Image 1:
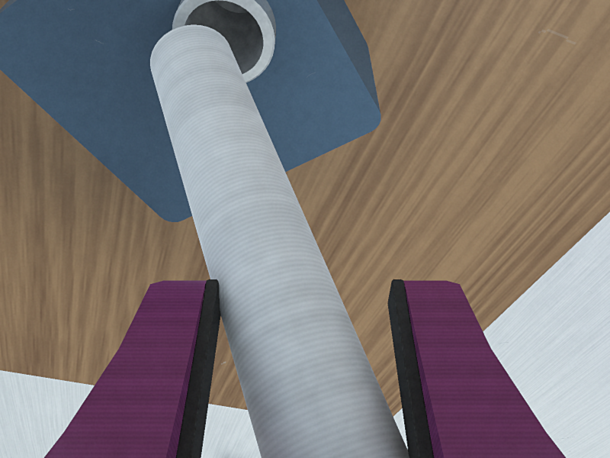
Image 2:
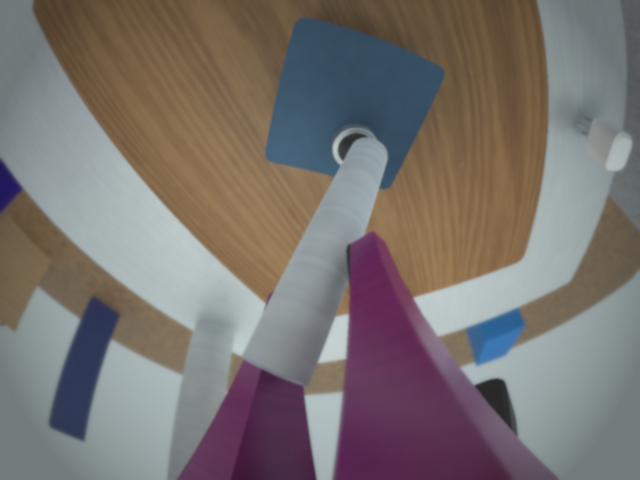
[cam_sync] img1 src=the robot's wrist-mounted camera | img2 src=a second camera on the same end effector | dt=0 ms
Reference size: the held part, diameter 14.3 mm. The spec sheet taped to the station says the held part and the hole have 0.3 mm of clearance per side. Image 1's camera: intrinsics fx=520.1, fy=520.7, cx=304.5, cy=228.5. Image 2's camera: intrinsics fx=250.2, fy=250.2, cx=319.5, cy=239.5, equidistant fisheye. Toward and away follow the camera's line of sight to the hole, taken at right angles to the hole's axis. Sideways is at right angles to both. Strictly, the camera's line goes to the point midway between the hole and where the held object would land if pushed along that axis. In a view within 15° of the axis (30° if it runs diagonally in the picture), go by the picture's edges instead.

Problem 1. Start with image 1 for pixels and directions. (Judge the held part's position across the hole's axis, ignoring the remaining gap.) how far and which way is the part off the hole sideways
4.2 mm left

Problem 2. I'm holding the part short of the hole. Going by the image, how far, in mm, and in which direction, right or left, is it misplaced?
4.2 mm, left

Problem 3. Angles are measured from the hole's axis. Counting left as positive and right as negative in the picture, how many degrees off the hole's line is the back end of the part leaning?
-22°

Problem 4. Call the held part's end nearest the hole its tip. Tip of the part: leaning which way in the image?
Left

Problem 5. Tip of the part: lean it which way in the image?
Right
